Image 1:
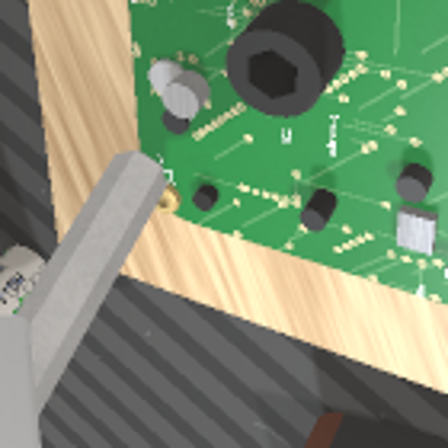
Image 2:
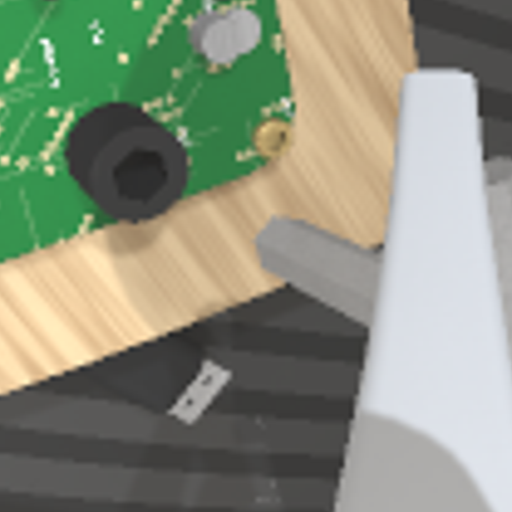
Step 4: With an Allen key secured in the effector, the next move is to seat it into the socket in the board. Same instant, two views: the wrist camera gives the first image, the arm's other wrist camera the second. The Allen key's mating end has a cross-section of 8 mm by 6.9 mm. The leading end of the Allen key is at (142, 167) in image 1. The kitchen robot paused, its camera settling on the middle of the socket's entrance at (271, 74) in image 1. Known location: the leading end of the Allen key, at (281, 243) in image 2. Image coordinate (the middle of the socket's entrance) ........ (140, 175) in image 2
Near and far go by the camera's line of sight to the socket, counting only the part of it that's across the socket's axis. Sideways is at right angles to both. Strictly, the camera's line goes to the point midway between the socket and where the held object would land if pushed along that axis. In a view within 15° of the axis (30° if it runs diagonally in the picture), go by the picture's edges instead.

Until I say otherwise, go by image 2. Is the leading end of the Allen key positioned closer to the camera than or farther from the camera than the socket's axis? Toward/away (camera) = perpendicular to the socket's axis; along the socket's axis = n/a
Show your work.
Image 2: tip at (281, 243), socket at (140, 175)
Image 1: tip at (142, 167), socket at (271, 74)
Let g be the gap along the axis, d the offset away from image 2's camera, and s the offset downward in image 2
s ≈ -5.4 mm
In image 2 it looks 18.1 mm out along the axis: 0.52 g + 0.85 d + 0.02 s = 18.1
In image 1 it looks 20.2 mm out along the axis: 0.61 g - 0.37 d - 0.7 s = 20.2
Solving: g = 29.1 mm, d = 3.6 mm
Answer: farther
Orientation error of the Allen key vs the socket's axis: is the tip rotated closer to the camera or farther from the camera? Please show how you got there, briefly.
If it were straight, the Allen key would be seen about 38° from end-on
It's seen about 27° from end-on
Its rear end leans 38 - 27 = 11° closer to the camera, so its tip points farther from the camera
Answer: farther
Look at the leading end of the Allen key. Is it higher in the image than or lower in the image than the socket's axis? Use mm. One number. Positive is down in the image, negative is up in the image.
-5.4
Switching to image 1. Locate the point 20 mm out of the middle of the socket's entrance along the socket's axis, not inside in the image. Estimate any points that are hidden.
(216, 145)
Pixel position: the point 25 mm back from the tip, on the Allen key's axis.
(52, 320)
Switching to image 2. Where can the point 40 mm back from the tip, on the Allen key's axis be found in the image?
(453, 325)
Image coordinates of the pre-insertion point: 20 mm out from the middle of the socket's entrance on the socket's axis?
(202, 231)
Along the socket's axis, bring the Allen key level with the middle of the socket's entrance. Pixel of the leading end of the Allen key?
(182, 162)
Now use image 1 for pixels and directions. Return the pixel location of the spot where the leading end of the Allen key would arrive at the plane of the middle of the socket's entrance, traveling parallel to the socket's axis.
(231, 64)
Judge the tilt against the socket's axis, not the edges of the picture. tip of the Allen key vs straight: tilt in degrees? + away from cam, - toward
-10°
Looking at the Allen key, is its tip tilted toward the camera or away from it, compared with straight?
toward
